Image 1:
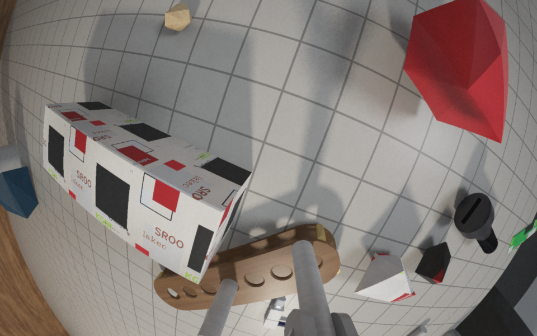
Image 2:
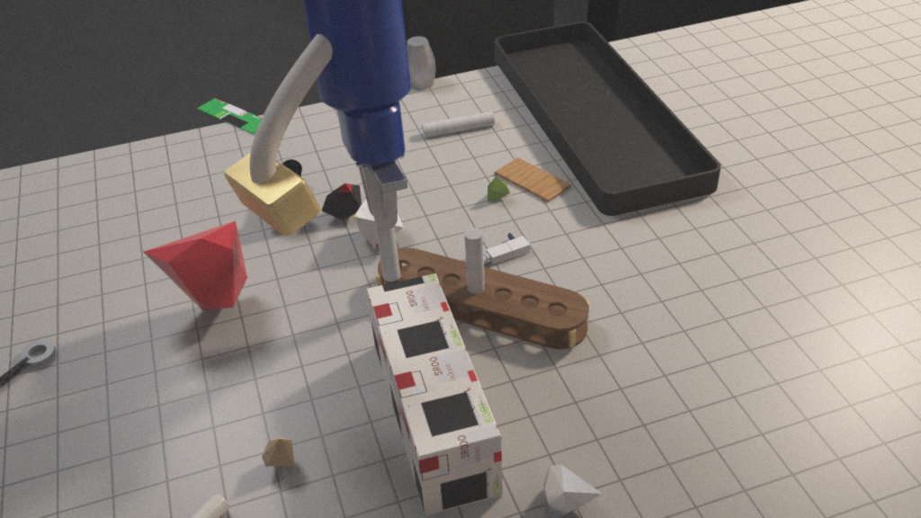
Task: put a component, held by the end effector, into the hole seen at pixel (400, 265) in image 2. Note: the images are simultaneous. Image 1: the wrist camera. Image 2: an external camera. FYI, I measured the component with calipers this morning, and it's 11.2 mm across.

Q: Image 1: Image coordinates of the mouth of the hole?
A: (311, 263)
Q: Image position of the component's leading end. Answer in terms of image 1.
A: (301, 248)
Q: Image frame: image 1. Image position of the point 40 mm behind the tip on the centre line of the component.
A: (314, 311)
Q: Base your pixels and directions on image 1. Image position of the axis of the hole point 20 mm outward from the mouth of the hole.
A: (313, 289)
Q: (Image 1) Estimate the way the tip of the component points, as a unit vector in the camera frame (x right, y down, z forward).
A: [0.00, -0.29, 0.96]
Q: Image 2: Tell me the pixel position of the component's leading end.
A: (391, 276)
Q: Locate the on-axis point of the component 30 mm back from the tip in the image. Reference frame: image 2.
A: (386, 237)
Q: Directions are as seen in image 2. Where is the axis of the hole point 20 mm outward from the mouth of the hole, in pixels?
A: (397, 242)
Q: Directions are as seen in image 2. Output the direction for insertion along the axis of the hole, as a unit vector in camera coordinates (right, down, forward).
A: [0.05, 0.76, 0.65]
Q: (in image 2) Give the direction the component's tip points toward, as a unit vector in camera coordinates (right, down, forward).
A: [0.08, 0.84, 0.54]
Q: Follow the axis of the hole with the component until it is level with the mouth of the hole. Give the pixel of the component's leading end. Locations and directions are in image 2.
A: (392, 278)
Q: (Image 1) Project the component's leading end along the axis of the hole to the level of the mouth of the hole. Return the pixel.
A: (301, 247)
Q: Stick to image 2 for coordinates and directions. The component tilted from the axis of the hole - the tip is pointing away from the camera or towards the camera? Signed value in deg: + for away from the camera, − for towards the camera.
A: -8
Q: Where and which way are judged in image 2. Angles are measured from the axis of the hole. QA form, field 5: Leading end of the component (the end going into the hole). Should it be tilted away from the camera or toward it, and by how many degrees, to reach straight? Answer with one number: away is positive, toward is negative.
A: 8°
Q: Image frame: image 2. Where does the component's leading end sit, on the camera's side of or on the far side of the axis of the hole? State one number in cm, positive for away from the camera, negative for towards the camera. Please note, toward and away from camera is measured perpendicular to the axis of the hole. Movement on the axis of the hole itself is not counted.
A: -1.11
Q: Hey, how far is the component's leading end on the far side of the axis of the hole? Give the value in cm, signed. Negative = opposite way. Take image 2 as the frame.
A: -1.11
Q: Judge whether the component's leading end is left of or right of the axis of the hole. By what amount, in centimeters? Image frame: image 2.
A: left, 0.64 cm
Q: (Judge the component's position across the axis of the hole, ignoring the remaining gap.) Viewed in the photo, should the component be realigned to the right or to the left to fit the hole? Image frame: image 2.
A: Right
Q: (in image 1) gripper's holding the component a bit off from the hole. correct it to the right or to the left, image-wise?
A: to the right
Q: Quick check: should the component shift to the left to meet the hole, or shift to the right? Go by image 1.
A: It should shift to the right.
